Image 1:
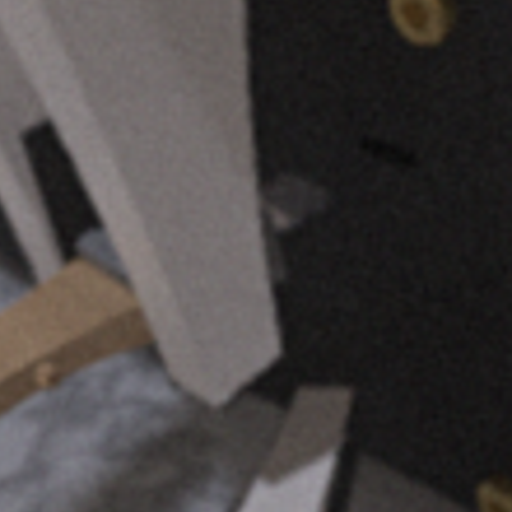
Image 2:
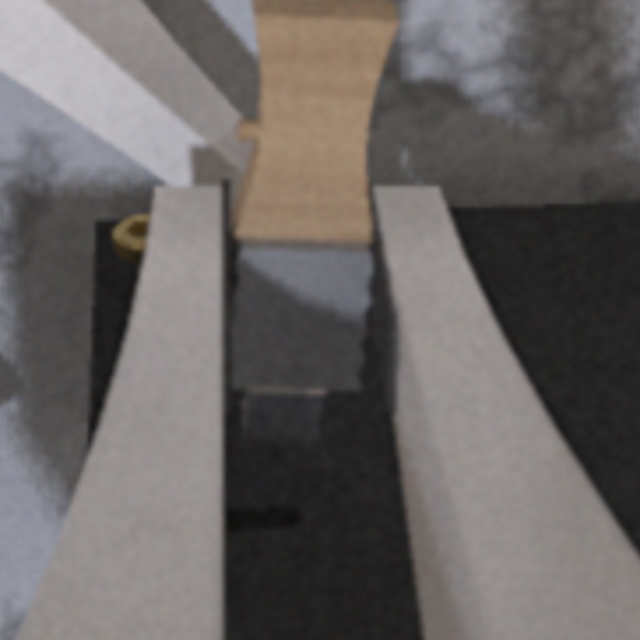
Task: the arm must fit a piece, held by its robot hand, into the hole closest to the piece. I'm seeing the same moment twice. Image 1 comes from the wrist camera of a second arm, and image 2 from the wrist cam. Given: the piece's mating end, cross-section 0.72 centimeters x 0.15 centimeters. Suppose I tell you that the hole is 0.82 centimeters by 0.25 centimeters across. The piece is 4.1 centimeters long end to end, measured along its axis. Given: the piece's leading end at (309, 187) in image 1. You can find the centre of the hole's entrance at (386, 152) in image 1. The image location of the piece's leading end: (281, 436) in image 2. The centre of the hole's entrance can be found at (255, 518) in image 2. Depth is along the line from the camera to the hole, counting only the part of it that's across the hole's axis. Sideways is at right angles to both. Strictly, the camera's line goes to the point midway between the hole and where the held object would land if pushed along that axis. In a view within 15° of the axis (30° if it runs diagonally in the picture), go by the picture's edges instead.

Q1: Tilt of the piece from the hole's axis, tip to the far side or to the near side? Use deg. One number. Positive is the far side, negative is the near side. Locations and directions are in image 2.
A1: 0

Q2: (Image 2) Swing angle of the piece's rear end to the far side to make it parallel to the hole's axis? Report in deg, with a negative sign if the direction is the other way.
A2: 0

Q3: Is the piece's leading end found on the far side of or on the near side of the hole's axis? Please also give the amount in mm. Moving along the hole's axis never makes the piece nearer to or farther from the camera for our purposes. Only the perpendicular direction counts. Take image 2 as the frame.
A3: 0.4 mm to the far side

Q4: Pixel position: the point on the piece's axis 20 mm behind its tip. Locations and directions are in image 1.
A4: (126, 291)

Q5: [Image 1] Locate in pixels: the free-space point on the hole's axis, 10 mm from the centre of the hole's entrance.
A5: (312, 199)

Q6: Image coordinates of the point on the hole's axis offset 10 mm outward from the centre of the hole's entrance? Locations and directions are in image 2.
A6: (256, 423)

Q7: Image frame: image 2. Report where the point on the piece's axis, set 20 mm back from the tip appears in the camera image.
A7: (301, 236)

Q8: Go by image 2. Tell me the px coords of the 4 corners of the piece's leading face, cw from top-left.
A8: (240, 429), (320, 431), (322, 443), (241, 441)

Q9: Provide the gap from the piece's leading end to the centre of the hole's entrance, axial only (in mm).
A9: 8.4

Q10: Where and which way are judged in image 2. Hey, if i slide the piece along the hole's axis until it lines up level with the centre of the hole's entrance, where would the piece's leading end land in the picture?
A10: (280, 516)

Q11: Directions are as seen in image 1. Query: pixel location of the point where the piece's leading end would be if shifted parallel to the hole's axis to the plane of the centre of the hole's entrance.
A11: (371, 148)

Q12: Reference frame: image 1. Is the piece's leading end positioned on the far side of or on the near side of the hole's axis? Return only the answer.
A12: Far side

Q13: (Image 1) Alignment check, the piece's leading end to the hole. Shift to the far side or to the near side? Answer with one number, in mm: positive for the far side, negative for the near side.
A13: -1.9
